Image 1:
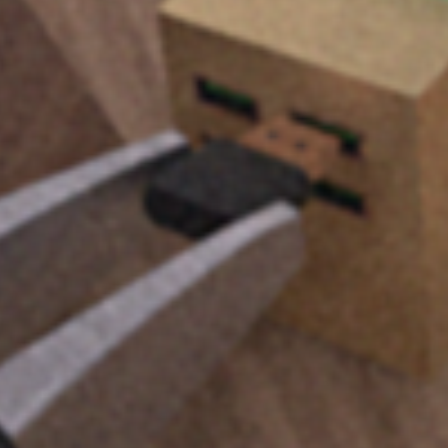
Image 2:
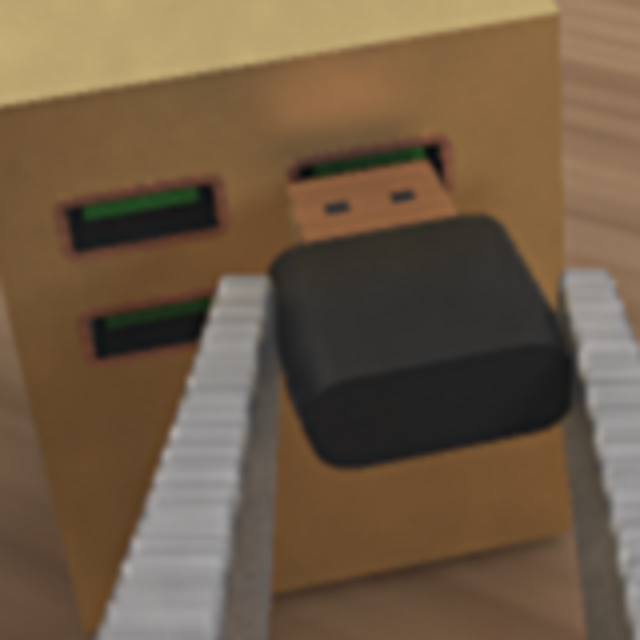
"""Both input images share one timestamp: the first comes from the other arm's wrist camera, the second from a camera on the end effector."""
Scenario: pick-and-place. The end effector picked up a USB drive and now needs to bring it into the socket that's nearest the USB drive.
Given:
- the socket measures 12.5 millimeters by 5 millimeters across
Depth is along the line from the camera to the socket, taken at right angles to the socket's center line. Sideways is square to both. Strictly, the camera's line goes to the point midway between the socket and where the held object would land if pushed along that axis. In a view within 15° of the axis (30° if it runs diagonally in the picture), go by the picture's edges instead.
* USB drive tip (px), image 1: (306, 139)
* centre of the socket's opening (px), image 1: (327, 135)
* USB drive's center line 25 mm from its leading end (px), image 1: (211, 206)
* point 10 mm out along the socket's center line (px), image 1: (291, 172)
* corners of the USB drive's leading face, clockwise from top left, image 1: (275, 115), (339, 138), (338, 164), (274, 140)
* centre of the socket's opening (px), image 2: (371, 177)
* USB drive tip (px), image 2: (360, 196)
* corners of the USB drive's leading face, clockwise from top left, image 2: (286, 183), (428, 158), (433, 208), (292, 233)
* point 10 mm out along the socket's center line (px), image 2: (396, 256)
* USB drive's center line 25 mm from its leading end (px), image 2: (426, 363)
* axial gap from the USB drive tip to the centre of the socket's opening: 3 mm
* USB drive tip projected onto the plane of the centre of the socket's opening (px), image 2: (353, 170)
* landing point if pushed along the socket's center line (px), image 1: (318, 127)
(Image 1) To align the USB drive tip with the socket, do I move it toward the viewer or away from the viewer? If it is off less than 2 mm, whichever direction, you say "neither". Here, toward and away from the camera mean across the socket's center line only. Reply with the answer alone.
neither
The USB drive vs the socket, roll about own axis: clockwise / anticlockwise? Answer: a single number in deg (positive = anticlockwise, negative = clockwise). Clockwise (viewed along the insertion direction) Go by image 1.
0
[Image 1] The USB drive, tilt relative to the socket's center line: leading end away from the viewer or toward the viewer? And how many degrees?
away, 11°
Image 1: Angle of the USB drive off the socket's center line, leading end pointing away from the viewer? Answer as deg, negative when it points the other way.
+11
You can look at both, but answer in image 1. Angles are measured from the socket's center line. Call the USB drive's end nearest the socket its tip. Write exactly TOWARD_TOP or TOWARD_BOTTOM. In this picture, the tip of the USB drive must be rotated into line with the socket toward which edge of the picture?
TOWARD_TOP
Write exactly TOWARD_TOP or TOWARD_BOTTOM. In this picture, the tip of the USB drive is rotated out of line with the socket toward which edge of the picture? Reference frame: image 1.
TOWARD_BOTTOM
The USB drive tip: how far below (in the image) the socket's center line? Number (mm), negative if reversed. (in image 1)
-2
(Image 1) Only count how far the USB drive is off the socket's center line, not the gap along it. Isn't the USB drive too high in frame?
Yes
